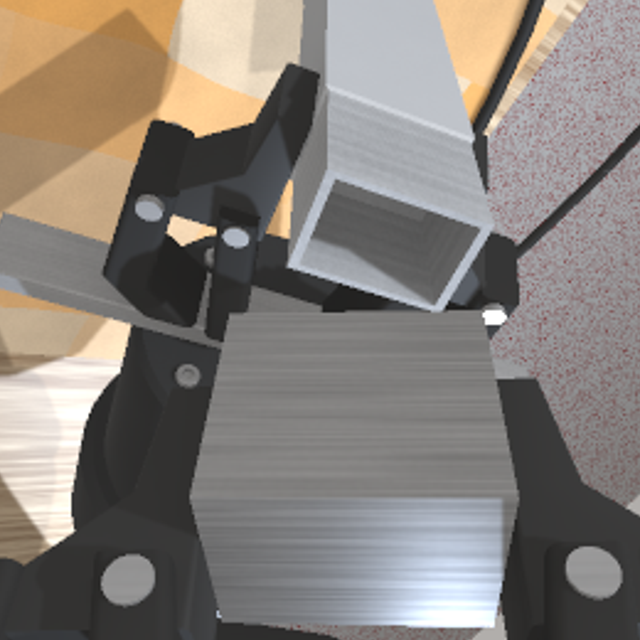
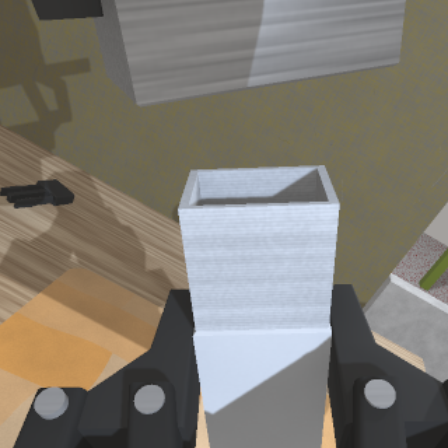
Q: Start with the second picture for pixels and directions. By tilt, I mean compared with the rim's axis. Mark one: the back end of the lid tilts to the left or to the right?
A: left
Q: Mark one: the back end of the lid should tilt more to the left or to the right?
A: right
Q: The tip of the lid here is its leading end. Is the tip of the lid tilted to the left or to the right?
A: The tip is tilted to the right.
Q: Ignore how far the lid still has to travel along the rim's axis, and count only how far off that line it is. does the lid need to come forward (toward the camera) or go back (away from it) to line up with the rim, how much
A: back, 8.5 mm
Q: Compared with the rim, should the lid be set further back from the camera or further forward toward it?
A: Further back
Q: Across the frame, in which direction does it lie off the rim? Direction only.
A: left
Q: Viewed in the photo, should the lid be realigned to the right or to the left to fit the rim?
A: Right
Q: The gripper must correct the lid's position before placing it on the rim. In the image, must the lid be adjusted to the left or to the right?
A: To the right
